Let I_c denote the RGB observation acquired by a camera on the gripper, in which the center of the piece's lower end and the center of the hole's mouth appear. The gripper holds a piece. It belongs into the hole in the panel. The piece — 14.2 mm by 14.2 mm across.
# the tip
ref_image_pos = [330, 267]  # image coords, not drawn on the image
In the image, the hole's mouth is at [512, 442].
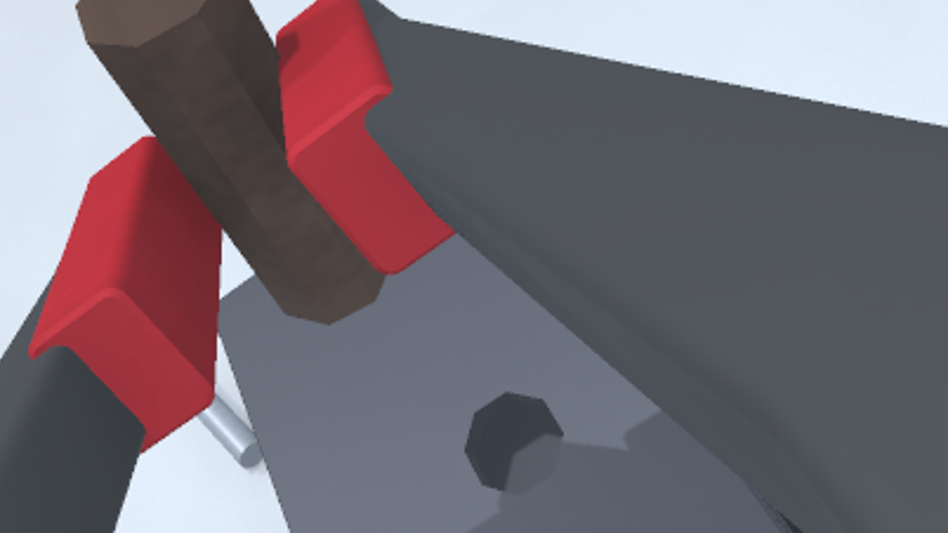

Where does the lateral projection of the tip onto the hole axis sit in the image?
[307, 283]
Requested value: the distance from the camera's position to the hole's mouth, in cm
18.3 cm
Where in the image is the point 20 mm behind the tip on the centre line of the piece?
[265, 166]
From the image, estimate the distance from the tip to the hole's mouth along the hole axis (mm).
59.4
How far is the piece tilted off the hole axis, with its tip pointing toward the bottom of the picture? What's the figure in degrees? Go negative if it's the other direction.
5
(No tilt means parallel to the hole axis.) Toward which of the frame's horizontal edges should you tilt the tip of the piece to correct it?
Toward the top edge
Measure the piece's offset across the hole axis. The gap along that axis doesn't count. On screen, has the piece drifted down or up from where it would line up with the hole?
Up
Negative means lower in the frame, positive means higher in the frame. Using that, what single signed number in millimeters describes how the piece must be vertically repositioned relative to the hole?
-1.1 mm
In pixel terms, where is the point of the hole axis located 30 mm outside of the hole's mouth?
[421, 372]
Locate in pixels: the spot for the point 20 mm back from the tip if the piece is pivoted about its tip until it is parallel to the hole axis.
[234, 189]
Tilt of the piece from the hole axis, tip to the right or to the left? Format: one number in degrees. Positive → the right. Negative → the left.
-11
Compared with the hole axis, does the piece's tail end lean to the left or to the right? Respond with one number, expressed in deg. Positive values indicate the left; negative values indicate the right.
-11
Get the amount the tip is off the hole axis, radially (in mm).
3.4
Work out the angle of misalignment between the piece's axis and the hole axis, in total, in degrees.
12
